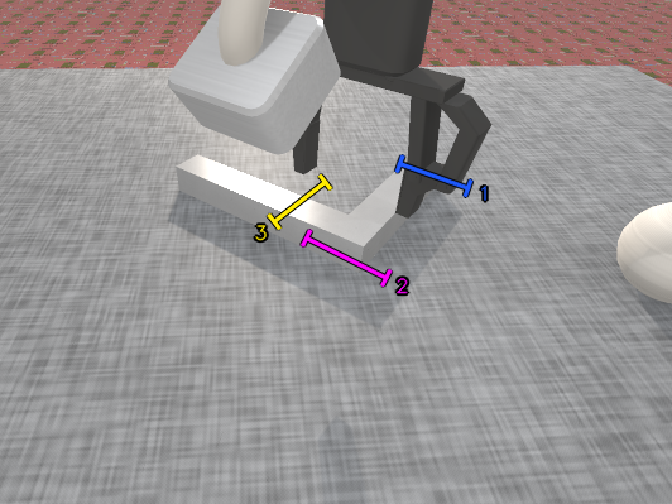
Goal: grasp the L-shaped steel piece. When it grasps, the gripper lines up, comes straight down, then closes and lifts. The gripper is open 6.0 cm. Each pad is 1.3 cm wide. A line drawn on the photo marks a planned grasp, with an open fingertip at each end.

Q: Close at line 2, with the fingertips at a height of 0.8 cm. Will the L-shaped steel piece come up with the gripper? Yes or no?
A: No
